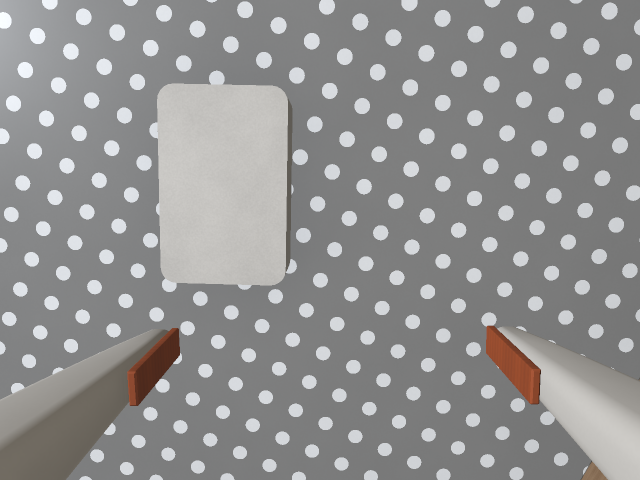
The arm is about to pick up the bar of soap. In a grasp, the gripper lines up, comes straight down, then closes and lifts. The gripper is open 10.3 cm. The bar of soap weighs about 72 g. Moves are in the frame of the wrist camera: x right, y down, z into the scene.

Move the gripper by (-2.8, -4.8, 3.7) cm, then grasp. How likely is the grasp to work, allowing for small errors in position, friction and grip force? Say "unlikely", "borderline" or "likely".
likely
